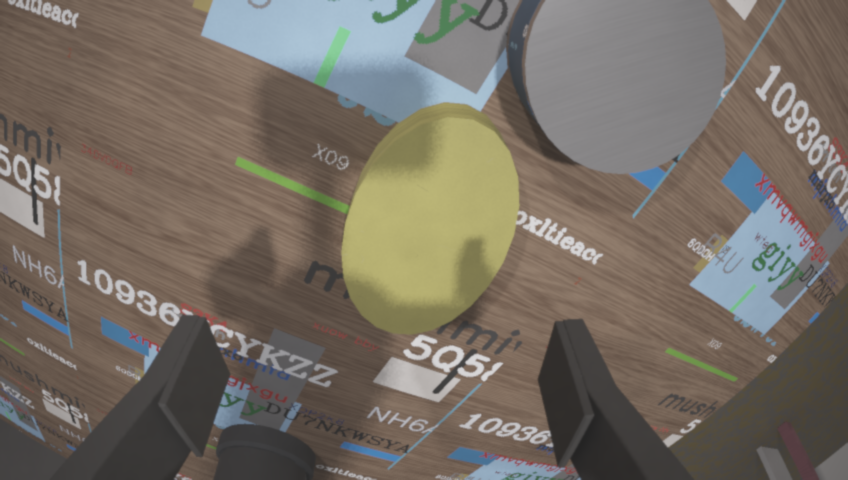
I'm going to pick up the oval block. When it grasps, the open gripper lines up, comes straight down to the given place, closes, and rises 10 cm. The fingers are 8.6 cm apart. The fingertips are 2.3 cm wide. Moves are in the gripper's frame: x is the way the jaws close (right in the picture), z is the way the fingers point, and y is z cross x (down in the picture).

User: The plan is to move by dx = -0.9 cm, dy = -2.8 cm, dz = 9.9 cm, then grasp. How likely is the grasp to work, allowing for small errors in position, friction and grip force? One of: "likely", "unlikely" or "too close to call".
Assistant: unlikely

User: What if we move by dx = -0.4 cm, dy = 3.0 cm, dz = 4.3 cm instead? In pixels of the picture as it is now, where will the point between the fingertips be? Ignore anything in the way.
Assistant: (380, 319)

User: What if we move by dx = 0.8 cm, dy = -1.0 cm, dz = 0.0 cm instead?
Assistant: (410, 327)
